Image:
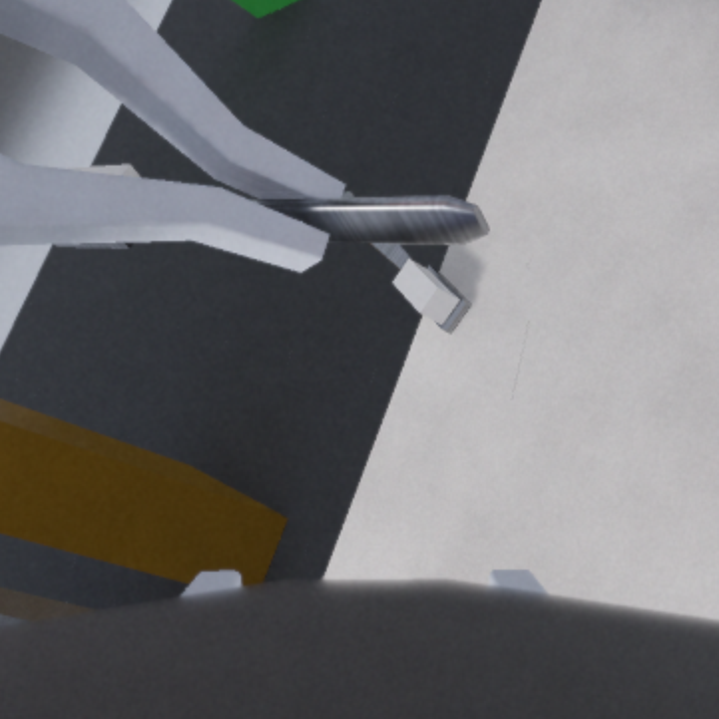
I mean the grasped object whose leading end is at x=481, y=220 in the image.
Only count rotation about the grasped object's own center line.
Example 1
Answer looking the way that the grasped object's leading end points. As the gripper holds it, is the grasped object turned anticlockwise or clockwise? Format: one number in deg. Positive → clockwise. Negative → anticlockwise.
-17

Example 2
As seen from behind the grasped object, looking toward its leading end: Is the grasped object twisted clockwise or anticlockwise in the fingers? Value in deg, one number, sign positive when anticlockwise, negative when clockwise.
17

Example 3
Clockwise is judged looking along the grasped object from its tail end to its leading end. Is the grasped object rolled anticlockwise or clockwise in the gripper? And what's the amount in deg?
anticlockwise, 17°

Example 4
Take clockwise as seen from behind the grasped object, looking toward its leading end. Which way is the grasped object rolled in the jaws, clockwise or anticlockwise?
anticlockwise
